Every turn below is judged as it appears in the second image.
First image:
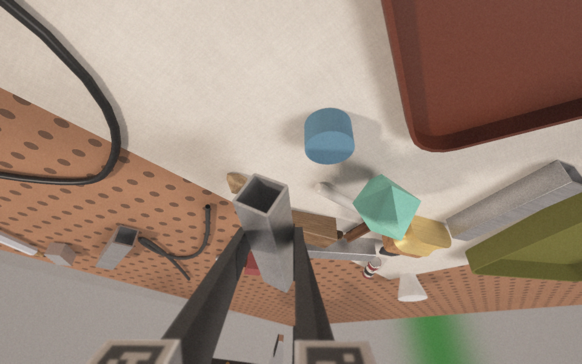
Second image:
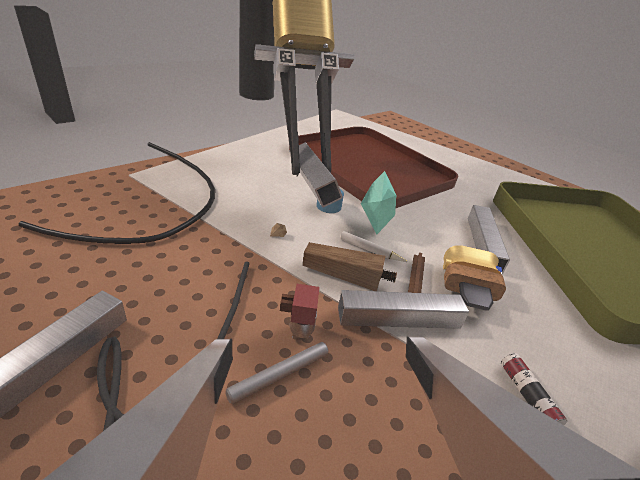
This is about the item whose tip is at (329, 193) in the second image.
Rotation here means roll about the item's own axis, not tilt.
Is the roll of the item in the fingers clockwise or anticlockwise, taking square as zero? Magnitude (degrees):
27.4° anticlockwise
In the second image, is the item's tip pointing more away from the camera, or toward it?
Toward
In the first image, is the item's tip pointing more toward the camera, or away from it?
Away
